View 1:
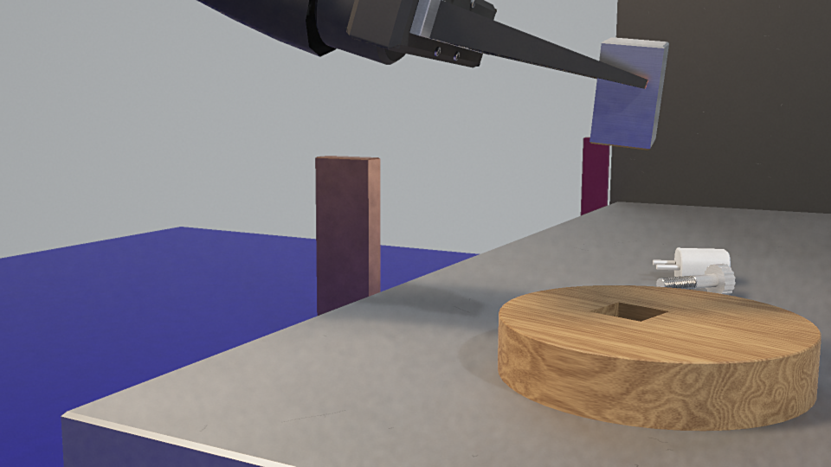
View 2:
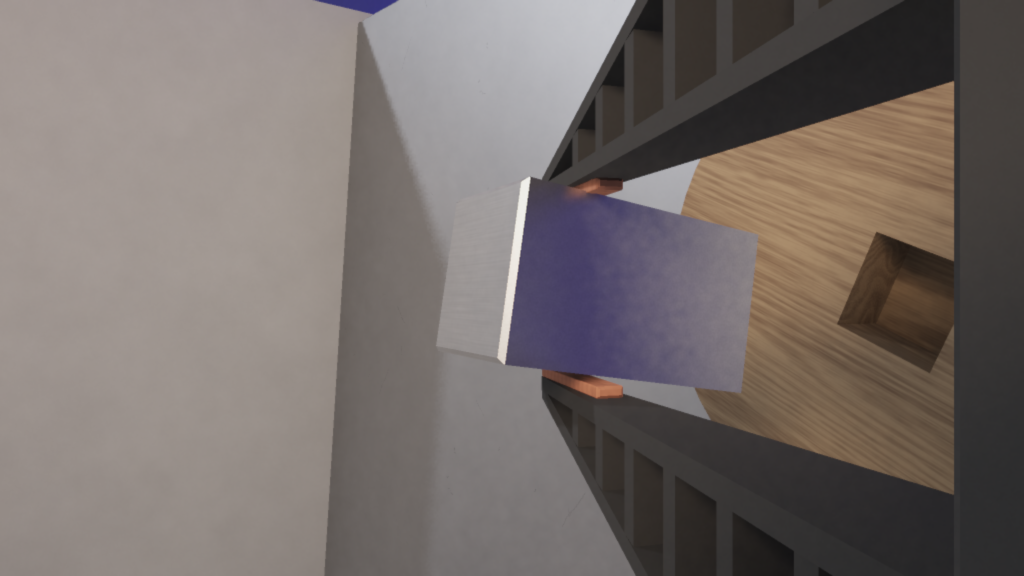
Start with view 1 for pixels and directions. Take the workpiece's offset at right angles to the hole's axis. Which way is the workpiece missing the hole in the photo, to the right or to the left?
It's missing it to the left.
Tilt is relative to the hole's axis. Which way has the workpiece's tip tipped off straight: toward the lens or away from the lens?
Away from the lens, by 8°.
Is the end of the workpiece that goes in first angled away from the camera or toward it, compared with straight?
away
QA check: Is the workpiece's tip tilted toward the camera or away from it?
The tip is tilted 8° away from the camera.
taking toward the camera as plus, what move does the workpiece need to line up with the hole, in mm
+3.9 mm
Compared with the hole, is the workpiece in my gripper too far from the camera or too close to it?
It's too far from the camera.
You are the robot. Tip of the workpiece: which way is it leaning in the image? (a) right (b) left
b
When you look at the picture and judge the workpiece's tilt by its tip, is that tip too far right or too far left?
The tip is too far left.
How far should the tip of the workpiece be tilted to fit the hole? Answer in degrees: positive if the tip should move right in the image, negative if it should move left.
+5°
